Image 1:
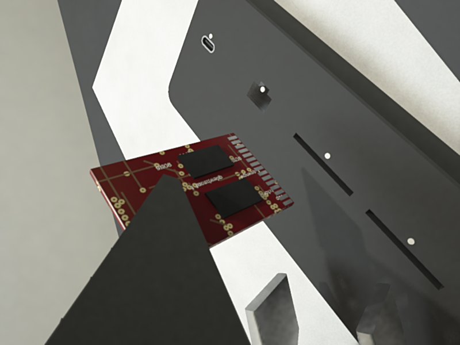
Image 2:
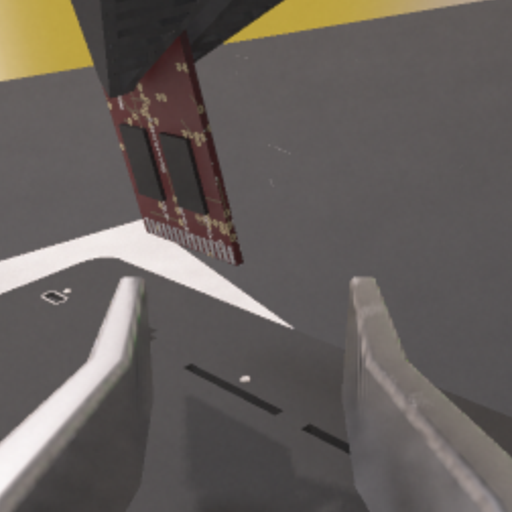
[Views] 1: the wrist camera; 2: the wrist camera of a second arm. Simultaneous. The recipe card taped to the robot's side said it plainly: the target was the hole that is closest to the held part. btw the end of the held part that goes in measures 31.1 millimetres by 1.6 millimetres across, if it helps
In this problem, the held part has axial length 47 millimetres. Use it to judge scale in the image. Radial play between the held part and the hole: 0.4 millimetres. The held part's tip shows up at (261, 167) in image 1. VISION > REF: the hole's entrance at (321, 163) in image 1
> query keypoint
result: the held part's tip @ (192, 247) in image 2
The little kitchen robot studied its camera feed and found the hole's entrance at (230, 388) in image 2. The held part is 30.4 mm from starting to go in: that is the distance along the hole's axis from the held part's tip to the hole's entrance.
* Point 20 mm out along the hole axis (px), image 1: (290, 173)
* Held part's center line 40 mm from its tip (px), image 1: (147, 209)
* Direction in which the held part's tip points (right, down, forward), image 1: [0.73, -0.27, 0.62]
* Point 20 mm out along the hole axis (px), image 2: (215, 301)
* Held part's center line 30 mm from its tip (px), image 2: (151, 100)
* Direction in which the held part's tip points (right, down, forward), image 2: [0.22, 0.83, 0.52]
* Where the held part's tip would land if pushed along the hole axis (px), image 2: (217, 380)
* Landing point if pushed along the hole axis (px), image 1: (313, 153)
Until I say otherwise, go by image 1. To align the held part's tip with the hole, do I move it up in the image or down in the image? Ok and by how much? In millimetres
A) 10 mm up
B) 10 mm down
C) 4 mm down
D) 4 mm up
C
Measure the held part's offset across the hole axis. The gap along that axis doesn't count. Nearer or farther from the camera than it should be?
farther
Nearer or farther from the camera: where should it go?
nearer
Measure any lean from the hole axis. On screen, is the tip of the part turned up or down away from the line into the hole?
up
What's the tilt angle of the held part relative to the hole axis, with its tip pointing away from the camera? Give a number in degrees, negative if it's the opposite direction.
-5
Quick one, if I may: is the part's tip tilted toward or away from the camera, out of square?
Toward
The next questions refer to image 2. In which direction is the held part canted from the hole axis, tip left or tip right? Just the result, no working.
Right
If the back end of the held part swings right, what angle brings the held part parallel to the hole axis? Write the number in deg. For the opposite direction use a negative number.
5
